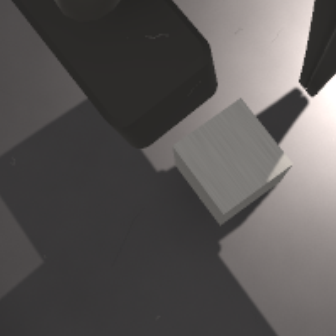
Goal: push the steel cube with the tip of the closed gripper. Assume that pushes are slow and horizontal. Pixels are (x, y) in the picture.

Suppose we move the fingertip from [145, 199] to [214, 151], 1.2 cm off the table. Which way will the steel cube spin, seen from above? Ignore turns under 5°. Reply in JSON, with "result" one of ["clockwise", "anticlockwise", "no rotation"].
{"result": "clockwise"}
